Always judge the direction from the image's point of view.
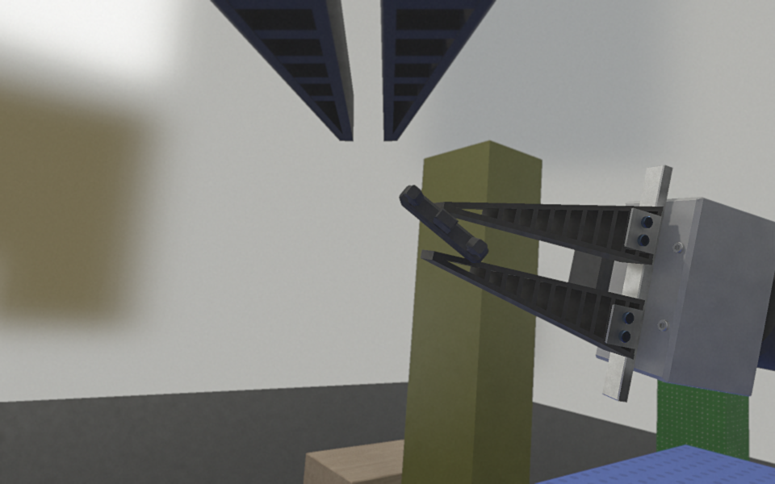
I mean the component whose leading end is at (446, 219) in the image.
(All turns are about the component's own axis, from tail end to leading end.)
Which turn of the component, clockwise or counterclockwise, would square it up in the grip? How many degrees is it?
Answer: counterclockwise, 28 degrees
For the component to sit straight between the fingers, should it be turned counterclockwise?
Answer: yes
